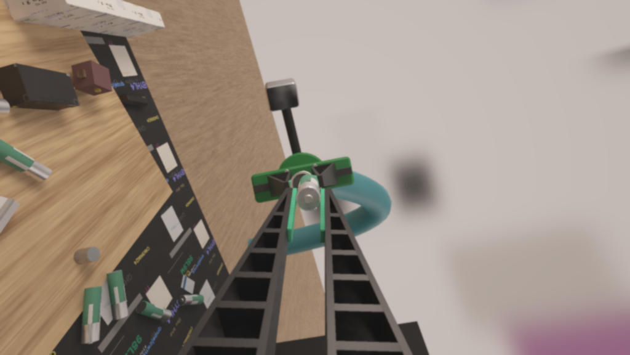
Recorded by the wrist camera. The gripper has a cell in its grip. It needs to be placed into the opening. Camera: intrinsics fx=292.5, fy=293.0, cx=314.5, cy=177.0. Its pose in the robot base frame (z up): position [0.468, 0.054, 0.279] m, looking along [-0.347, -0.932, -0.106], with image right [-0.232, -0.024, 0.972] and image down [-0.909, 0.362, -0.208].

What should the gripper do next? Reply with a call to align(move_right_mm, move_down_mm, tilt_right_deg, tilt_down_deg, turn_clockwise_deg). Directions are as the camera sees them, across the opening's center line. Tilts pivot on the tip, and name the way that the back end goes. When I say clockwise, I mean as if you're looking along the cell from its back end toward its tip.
align(-4.6, 0.3, 1, -7, 0)
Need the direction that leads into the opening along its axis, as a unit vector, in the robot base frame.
[-0.31, -0.94, -0.12]
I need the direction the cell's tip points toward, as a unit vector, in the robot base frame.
[-0.20, -0.98, -0.09]
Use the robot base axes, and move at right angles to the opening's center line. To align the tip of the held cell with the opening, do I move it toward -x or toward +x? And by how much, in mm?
0.8 mm +x
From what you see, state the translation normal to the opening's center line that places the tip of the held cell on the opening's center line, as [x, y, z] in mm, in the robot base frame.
[0.8, 0.3, -4.5]
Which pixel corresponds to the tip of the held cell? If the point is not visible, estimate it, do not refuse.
(308, 183)
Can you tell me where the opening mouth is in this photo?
(302, 184)
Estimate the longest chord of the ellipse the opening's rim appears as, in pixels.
21
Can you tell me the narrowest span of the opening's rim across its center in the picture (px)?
21
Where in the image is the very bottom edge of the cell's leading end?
(308, 193)
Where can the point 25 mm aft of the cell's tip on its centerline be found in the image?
(308, 190)
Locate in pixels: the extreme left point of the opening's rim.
(292, 184)
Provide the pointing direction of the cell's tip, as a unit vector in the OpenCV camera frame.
[-0.02, -0.15, 0.99]
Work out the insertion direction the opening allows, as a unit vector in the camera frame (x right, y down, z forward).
[-0.03, -0.03, 1.00]
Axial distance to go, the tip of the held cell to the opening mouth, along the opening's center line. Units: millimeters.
Can't tell exactly from nearly end-on: about 0 to 13 mm. A side view would settle it.
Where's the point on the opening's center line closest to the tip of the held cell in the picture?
(302, 184)
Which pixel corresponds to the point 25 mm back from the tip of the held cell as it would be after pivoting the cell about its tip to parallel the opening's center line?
(309, 185)
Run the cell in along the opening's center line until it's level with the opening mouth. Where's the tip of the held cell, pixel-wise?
(308, 183)
